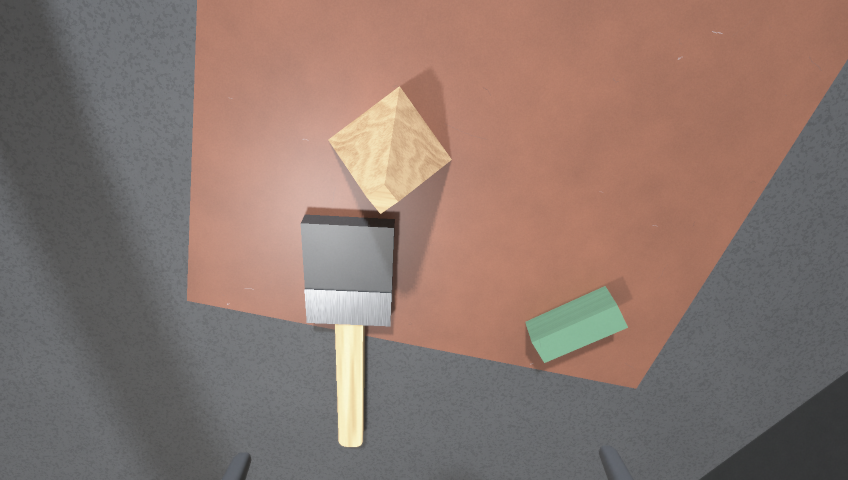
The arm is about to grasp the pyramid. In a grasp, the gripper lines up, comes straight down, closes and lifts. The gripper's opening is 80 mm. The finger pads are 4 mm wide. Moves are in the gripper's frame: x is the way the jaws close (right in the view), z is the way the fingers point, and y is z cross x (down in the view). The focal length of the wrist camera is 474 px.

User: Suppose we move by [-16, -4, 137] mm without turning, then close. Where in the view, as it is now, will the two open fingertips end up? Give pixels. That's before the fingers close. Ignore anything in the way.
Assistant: [305, 202] and [471, 199]

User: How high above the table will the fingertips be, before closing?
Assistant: 48 mm

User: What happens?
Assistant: It slips out as the fingers close.
